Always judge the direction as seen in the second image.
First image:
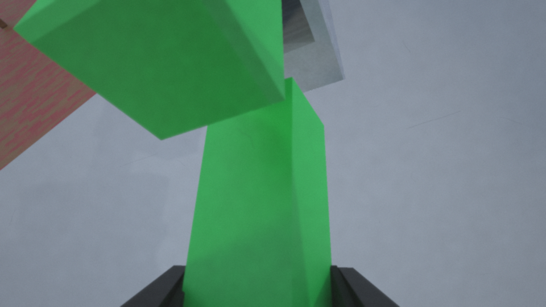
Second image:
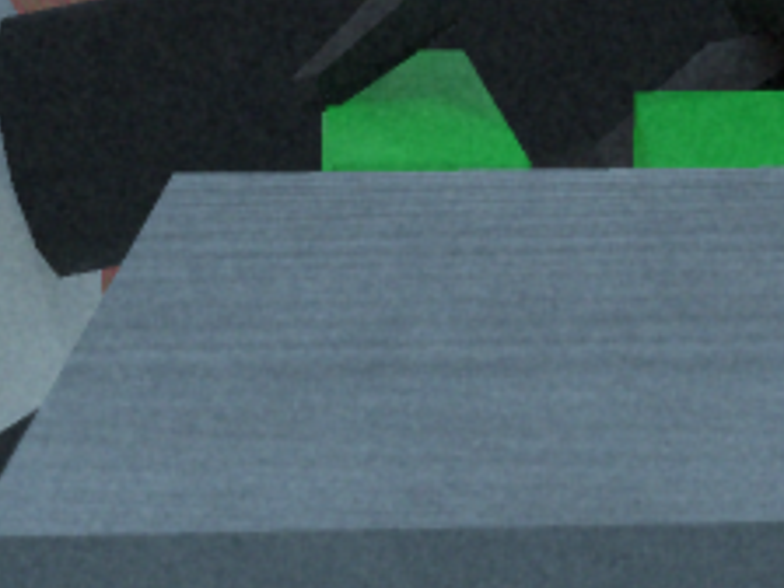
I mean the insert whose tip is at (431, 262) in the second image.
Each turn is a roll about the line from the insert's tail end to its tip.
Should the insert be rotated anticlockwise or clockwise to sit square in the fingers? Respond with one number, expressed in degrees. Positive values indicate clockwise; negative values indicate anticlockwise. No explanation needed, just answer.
-29
